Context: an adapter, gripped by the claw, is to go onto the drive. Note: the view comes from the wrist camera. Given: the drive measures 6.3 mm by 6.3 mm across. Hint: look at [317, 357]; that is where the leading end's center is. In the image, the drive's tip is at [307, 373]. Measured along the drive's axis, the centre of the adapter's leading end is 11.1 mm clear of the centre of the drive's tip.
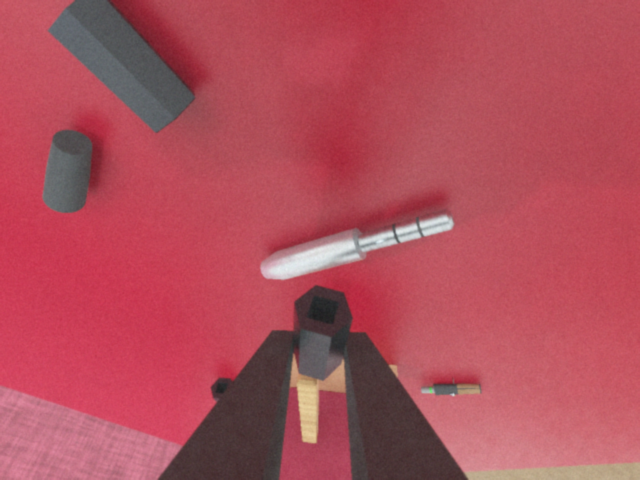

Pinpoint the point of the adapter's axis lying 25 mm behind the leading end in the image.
[322, 314]
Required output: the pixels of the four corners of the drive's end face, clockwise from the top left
[301, 365], [316, 367], [314, 382], [298, 380]
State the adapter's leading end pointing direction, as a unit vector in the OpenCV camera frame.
[-0.06, 0.66, 0.75]
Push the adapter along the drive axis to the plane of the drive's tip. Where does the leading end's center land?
[317, 372]
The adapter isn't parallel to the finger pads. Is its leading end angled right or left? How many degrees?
left, 2.7 degrees
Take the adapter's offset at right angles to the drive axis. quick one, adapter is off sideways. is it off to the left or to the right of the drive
to the right
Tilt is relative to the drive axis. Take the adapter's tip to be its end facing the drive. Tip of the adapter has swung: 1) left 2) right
1
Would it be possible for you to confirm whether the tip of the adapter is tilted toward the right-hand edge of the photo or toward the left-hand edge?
It is tilted toward the left-hand edge.
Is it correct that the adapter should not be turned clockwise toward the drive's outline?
Yes
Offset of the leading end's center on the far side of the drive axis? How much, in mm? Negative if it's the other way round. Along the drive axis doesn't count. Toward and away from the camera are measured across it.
0.4
